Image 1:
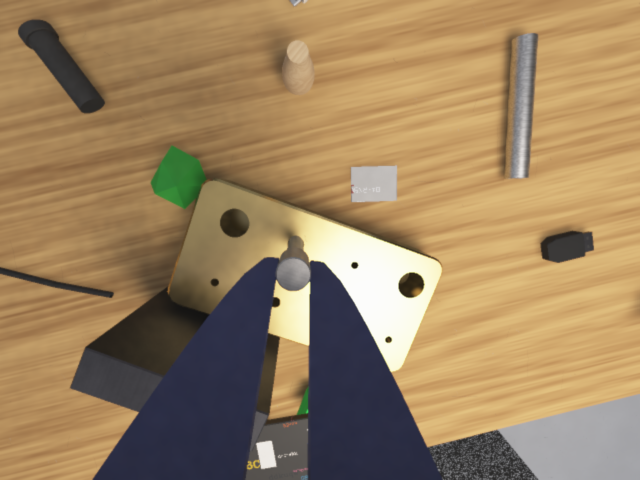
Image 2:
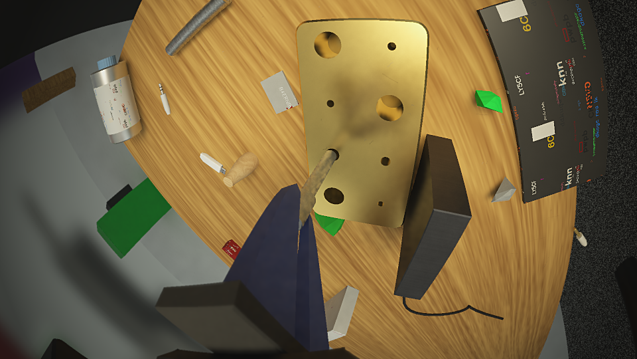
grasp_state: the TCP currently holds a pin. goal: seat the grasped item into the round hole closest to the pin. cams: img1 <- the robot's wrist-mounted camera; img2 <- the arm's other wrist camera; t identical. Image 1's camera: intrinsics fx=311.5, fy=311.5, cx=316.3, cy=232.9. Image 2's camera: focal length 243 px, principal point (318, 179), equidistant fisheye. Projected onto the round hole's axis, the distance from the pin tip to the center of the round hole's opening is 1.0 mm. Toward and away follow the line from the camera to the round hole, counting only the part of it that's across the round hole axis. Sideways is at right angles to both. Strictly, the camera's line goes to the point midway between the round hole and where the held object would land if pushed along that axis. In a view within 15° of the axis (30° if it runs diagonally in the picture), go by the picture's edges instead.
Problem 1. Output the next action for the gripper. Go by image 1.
Shift the pin 1.2 mm toward the bottom of the picture. Then slide it straight in.
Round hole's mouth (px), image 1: (295, 244)
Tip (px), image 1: (296, 243)
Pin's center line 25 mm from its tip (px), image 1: (295, 251)
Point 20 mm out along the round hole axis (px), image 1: (295, 251)
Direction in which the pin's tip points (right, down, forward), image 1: [-0.05, -0.14, 0.99]
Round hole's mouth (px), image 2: (332, 154)
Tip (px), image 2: (330, 155)
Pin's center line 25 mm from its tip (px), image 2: (319, 174)
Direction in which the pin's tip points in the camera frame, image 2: [0.33, -0.56, 0.76]
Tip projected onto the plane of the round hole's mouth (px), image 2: (331, 154)
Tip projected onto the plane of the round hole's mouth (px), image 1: (296, 242)
